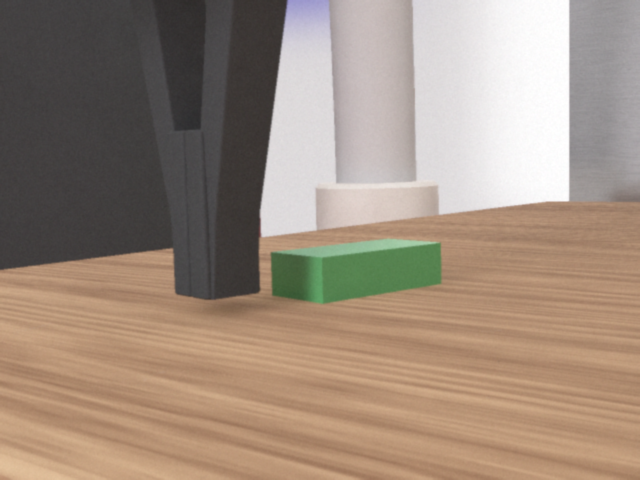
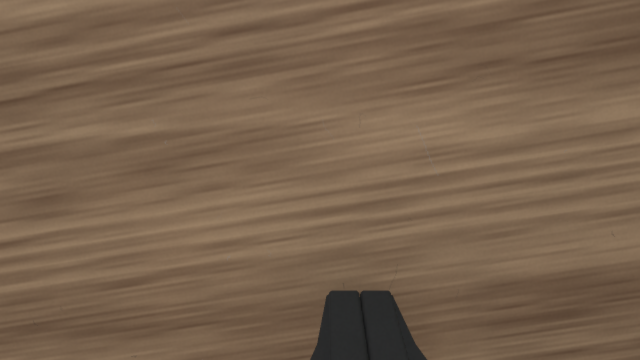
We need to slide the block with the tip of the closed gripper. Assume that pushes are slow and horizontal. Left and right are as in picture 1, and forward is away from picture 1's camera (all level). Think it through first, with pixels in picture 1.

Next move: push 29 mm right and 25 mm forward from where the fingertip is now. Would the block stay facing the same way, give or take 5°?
Center of mass: [358, 268]
Path: [217, 293] to [324, 278]
The line of the push goes through the center of mass.
That leaves almost no lever to turn it.
Answer: Yes
